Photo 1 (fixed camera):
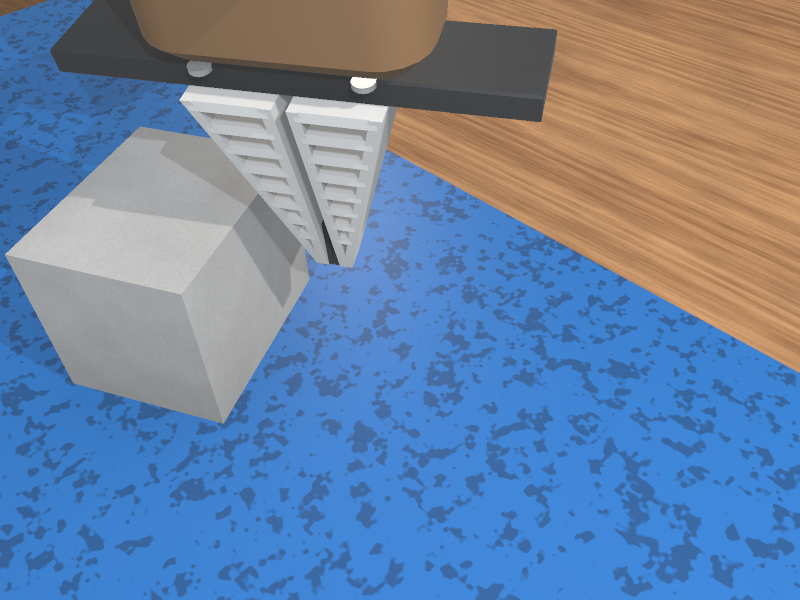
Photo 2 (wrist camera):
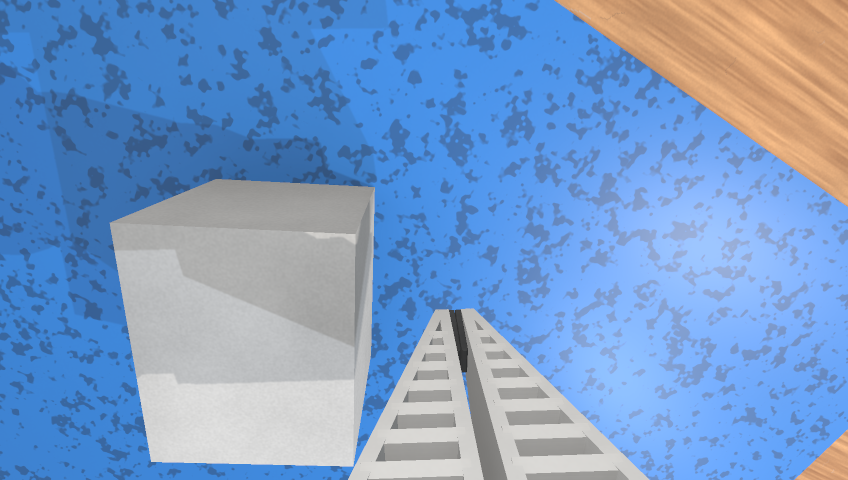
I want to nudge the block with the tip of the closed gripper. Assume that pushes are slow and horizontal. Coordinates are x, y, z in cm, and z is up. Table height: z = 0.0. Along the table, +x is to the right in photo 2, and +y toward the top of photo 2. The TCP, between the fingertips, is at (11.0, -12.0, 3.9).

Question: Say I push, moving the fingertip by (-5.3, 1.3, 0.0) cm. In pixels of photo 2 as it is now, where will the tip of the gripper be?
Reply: (243, 276)

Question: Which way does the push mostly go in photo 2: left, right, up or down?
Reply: left

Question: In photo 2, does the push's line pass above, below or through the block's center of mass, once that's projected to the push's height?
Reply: Above it

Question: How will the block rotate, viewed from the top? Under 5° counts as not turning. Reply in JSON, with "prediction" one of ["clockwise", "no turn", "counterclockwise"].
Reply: {"prediction": "counterclockwise"}

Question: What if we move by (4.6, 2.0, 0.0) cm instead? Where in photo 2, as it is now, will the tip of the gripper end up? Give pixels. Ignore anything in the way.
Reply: (636, 248)

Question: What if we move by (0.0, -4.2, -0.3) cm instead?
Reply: (450, 438)

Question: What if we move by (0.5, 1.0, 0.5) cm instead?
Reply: (476, 292)

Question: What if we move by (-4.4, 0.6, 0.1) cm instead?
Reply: (280, 302)

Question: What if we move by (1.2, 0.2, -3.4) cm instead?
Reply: (479, 264)

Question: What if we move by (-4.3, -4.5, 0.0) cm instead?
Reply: (304, 460)

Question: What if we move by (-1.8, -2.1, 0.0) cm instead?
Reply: (386, 388)
